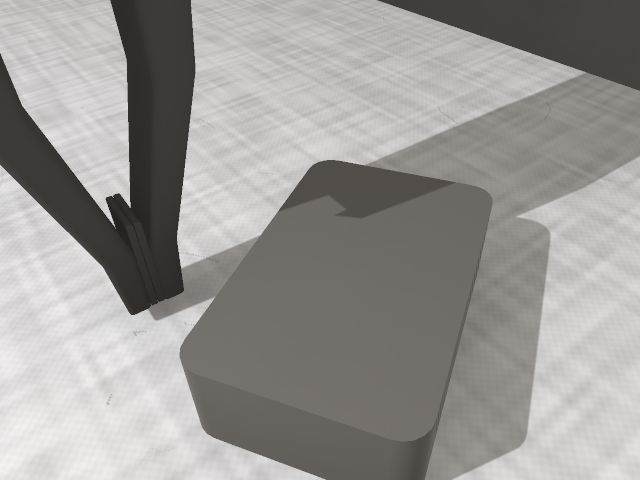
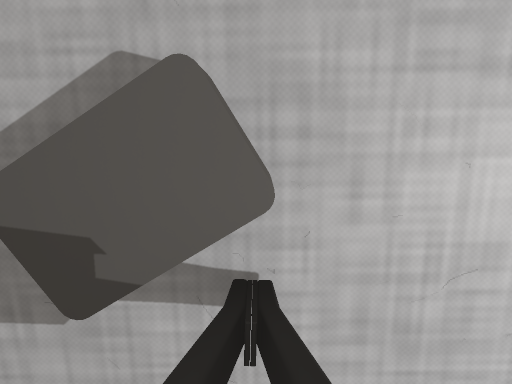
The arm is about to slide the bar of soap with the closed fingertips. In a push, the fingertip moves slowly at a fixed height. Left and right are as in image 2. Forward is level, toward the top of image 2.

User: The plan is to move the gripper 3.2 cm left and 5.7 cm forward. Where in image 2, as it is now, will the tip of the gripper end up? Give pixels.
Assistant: [172, 168]

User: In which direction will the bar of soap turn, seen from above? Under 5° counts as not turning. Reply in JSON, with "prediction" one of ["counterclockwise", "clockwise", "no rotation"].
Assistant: {"prediction": "counterclockwise"}
